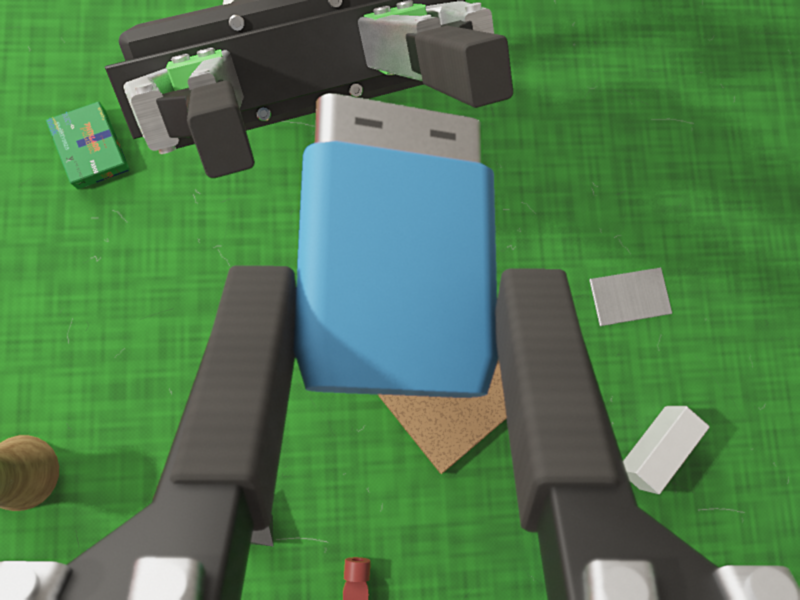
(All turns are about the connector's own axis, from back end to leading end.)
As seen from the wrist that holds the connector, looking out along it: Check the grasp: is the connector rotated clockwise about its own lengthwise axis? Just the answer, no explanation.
Yes
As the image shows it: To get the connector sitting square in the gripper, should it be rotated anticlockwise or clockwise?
Anticlockwise
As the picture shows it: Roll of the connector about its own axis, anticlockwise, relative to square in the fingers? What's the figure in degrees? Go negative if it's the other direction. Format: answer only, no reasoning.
-16
